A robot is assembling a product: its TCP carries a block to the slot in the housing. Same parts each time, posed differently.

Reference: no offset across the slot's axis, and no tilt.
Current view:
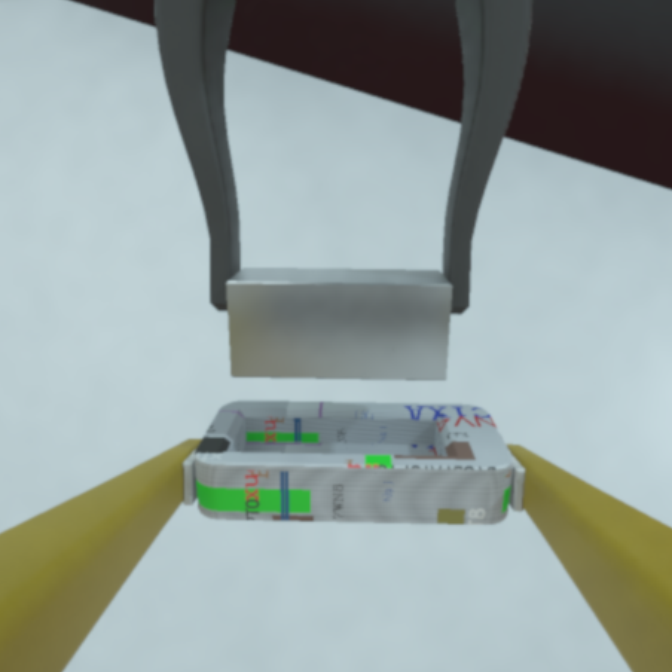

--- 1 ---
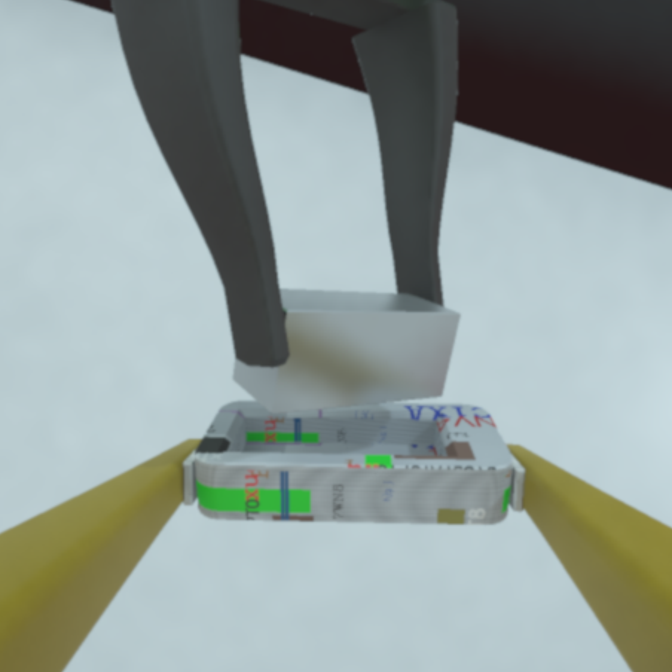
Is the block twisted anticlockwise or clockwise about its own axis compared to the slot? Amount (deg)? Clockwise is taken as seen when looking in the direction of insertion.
Anticlockwise, 36 deg

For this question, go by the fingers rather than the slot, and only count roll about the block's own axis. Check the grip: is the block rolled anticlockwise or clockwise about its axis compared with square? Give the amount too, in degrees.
Clockwise, 14 deg

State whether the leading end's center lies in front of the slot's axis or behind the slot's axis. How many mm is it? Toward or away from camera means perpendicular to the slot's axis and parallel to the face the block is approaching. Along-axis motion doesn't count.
In front, 2.6 mm

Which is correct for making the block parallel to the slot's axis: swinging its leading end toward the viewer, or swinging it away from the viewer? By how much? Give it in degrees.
Away, 1 deg

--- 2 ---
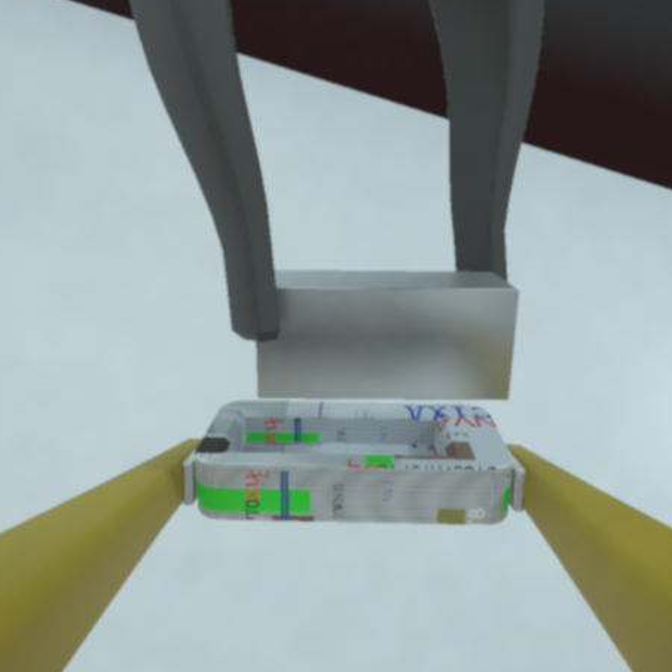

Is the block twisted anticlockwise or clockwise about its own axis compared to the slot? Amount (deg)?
Anticlockwise, 2 deg

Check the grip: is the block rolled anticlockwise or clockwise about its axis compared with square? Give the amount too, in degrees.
Clockwise, 31 deg

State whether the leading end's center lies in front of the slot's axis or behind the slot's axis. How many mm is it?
In front, 20.3 mm

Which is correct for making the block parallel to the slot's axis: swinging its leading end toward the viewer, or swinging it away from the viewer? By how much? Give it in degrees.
0 deg

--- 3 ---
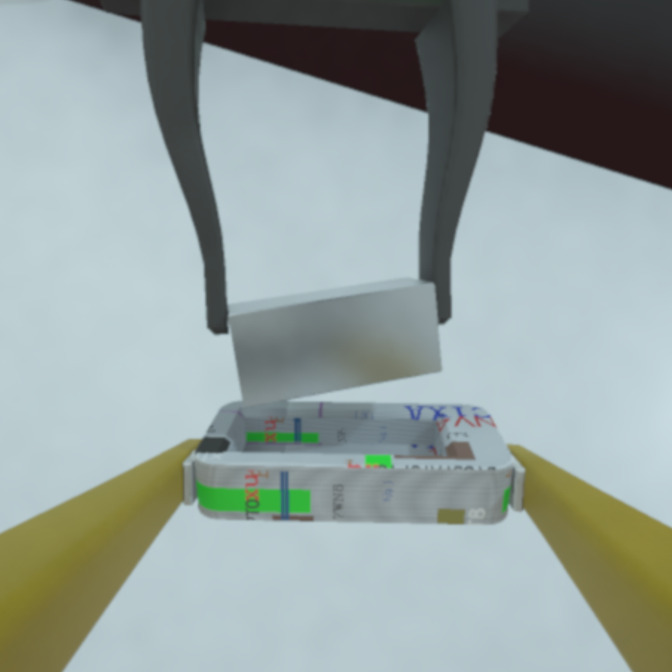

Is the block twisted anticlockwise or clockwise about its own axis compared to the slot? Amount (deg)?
Anticlockwise, 14 deg

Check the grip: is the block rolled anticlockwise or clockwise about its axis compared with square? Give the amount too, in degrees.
Anticlockwise, 1 deg

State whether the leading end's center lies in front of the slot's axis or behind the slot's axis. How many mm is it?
Behind, 5.9 mm

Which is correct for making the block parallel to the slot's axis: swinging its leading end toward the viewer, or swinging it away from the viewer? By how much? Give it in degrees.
Away, 4 deg

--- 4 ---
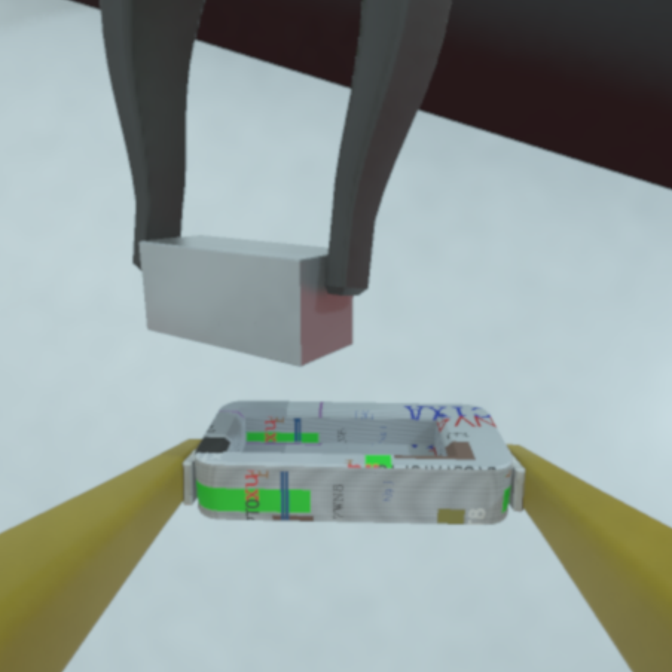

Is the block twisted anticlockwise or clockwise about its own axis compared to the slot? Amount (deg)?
Clockwise, 33 deg

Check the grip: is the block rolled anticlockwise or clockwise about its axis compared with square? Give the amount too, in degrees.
Clockwise, 6 deg

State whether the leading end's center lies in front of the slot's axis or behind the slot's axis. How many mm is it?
Behind, 3.6 mm

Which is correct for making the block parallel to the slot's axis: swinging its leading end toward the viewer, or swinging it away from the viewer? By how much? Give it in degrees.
0 deg

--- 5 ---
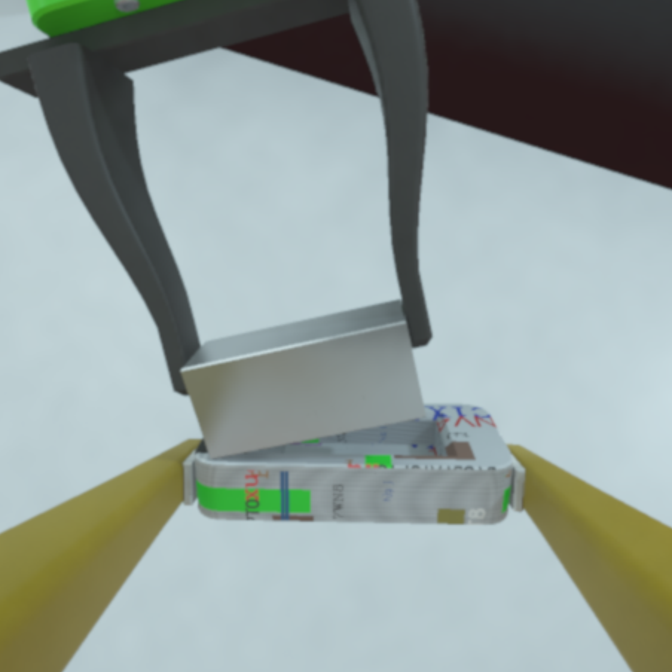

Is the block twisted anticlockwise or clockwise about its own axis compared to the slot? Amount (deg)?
Clockwise, 1 deg

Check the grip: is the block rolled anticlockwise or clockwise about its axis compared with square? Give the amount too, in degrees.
0 deg

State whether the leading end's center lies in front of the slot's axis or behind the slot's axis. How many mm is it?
In front, 8.4 mm

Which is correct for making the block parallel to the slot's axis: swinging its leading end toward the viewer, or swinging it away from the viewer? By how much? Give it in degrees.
Toward, 1 deg

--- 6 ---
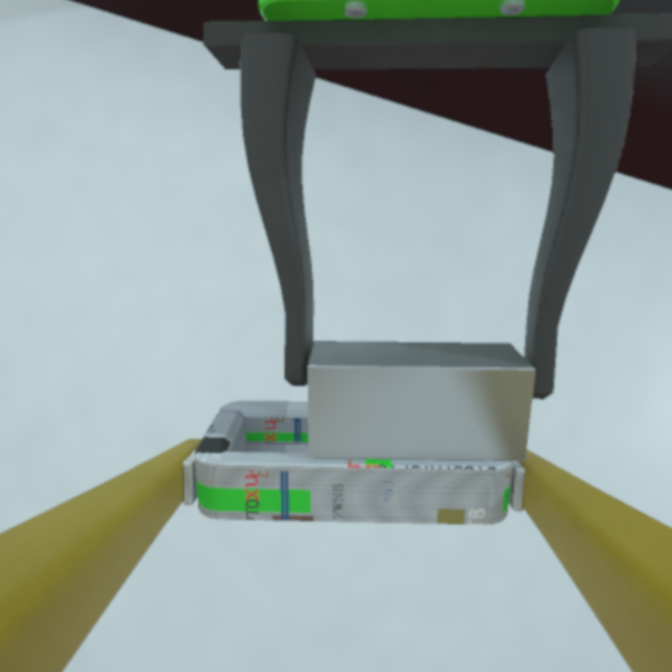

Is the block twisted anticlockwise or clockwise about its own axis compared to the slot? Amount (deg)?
Anticlockwise, 1 deg

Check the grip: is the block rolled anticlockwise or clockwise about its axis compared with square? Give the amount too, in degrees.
Anticlockwise, 7 deg

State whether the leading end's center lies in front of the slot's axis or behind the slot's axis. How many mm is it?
In front, 5.5 mm

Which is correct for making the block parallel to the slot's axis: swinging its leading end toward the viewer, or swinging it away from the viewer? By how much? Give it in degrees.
0 deg

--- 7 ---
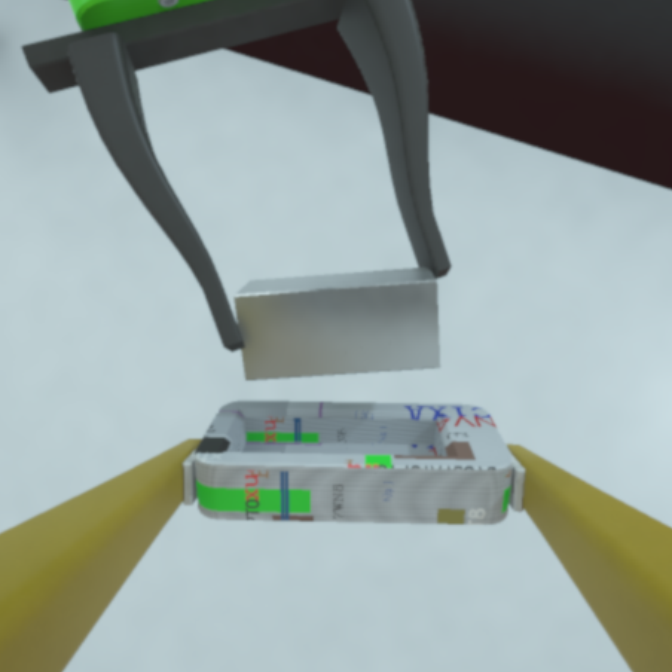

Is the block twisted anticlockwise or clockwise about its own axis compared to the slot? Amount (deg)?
Clockwise, 1 deg

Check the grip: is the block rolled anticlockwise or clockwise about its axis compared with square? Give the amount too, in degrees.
Clockwise, 18 deg

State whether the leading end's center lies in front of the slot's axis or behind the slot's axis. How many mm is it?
Behind, 13.9 mm

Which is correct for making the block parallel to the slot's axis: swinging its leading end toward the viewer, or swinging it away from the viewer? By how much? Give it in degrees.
0 deg
